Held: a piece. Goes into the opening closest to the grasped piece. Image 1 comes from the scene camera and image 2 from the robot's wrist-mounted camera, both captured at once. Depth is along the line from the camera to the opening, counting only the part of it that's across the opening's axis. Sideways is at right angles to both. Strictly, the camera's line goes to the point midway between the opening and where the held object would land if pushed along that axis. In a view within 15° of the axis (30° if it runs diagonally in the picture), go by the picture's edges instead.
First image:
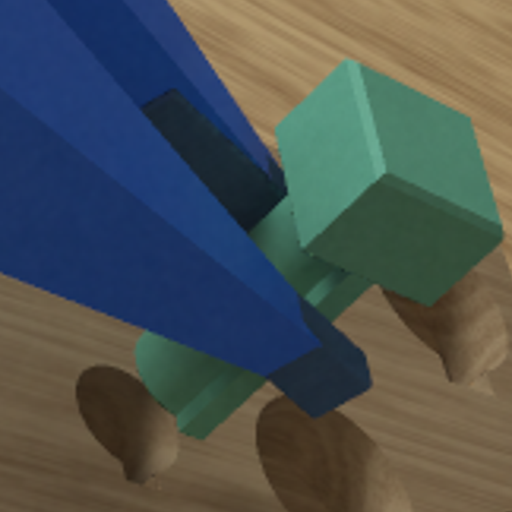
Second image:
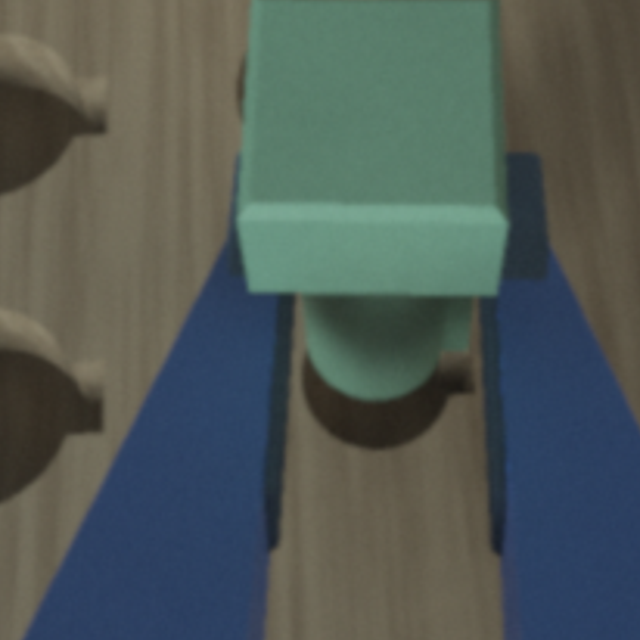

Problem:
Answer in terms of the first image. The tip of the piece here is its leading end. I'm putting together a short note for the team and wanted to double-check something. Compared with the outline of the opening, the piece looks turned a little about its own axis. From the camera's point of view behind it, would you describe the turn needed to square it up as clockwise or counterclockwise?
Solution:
Counterclockwise

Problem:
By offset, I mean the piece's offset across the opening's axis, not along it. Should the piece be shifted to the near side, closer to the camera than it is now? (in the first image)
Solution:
Yes

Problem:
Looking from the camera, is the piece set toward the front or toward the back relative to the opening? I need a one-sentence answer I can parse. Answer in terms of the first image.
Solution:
It is set toward the back.

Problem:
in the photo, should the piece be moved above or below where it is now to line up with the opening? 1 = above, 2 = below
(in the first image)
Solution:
1

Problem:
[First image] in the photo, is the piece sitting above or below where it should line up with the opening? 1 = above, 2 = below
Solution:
2
